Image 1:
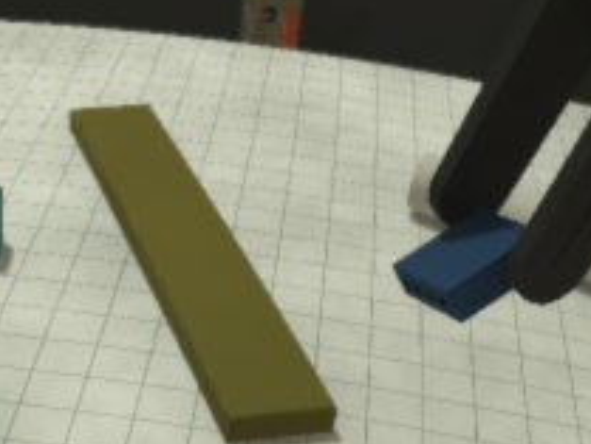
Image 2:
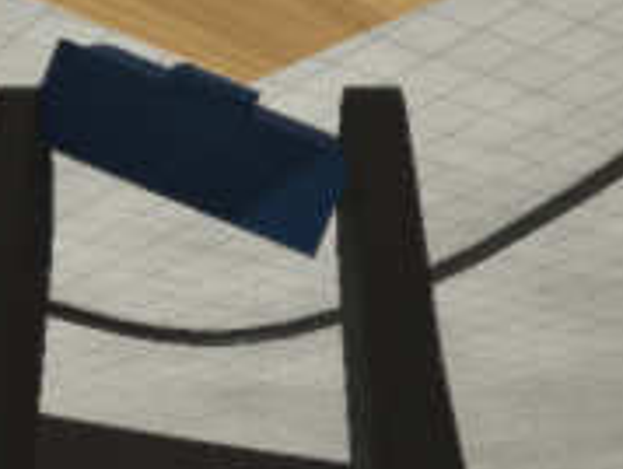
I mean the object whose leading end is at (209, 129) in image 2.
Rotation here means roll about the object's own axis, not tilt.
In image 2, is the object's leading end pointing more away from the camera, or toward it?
Away
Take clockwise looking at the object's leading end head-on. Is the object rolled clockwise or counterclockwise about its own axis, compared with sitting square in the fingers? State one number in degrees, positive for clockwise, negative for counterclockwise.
-22
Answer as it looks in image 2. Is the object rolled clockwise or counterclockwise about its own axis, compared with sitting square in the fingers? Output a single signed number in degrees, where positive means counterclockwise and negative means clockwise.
-22
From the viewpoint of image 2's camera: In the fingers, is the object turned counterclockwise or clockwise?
Clockwise
